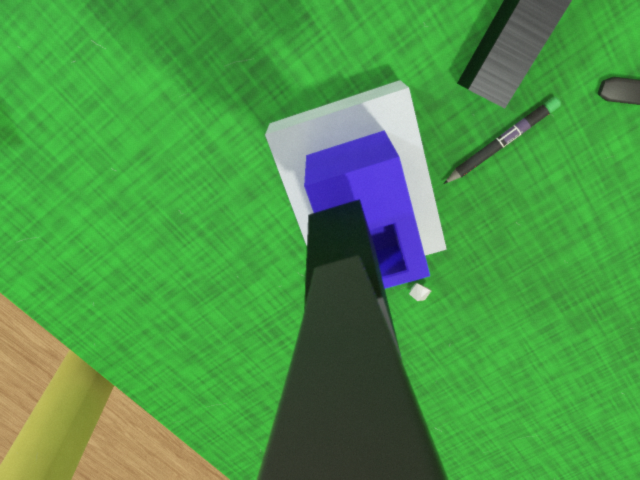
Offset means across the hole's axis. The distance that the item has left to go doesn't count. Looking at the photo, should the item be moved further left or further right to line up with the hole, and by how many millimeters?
Further right, 14.0 mm
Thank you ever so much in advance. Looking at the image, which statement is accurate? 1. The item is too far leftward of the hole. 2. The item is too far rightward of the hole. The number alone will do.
1
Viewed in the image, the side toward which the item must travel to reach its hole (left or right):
Right
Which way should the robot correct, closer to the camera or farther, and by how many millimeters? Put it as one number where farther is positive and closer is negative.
+26.0 mm
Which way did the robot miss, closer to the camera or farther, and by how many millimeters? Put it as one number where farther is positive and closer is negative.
-26.0 mm
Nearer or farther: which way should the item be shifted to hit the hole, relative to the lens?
Farther
